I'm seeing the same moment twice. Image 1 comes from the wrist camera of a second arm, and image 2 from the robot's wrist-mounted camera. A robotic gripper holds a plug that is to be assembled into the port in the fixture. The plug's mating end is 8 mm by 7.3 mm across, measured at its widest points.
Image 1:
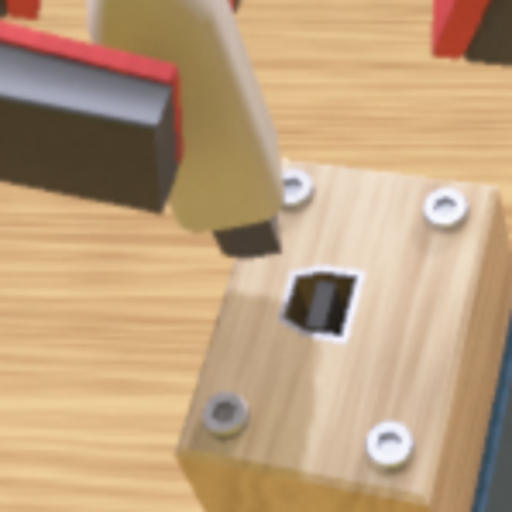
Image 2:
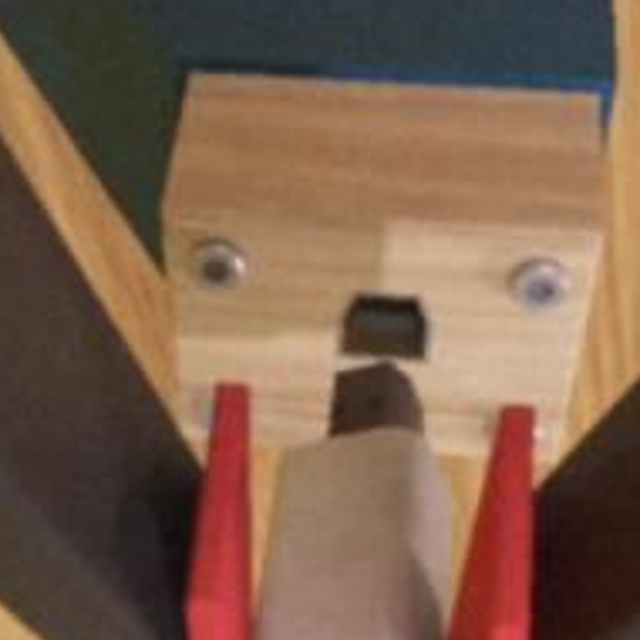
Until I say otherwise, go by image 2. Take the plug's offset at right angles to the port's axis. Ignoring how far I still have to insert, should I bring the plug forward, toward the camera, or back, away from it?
I should bring it back.

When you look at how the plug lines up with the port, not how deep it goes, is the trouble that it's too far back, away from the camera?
No

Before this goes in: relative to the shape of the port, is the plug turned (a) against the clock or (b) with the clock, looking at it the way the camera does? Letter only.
a
